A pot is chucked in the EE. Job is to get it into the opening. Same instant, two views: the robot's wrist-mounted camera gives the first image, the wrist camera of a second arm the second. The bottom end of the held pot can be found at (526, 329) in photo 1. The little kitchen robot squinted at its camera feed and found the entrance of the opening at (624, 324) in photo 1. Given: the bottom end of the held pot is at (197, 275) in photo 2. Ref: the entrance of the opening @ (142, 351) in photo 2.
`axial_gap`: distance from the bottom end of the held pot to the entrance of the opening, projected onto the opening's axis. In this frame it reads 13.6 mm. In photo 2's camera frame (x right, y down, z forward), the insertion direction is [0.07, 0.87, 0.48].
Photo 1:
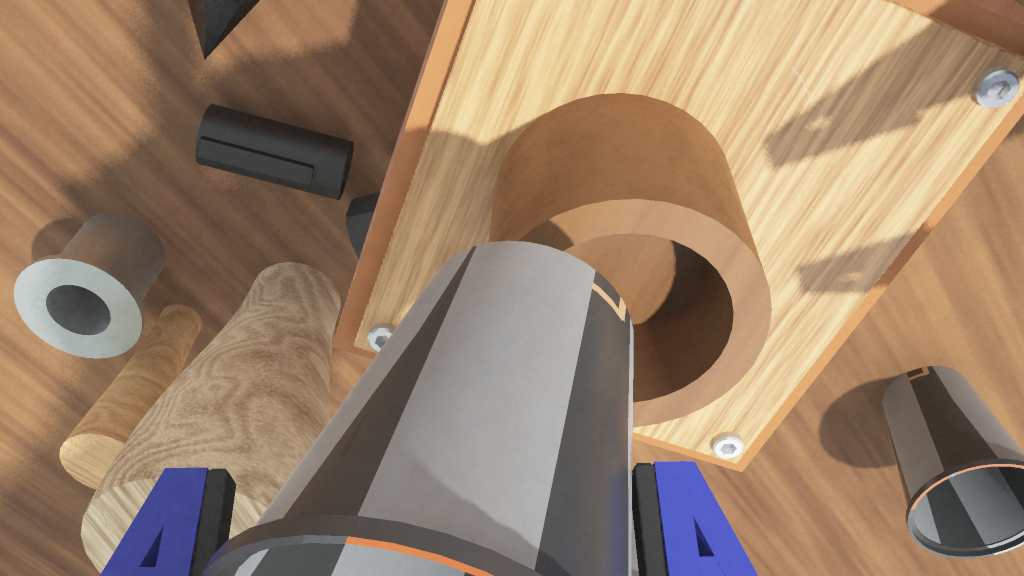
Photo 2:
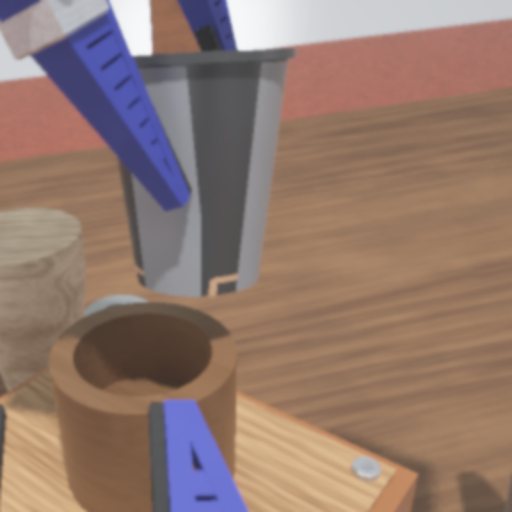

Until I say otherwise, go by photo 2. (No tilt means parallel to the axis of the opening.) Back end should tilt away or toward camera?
toward
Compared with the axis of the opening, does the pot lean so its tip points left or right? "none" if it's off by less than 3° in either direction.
none
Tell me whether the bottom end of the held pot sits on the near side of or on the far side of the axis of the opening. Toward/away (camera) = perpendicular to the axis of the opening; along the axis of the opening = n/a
far side
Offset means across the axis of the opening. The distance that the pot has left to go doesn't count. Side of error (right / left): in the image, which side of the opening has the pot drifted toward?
Right
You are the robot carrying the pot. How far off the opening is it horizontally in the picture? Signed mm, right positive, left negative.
+13.7 mm
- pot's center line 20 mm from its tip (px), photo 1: (490, 438)
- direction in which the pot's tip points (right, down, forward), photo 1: [0.22, -0.61, 0.76]
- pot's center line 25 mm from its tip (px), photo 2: (195, 170)
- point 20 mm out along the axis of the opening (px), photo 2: (136, 277)
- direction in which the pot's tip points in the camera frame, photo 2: [0.04, 0.95, 0.31]
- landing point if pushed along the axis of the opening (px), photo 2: (198, 323)
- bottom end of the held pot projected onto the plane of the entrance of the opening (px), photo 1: (529, 271)
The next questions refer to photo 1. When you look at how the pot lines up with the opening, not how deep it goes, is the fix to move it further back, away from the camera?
Yes
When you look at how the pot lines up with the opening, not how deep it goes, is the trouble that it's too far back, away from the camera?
No
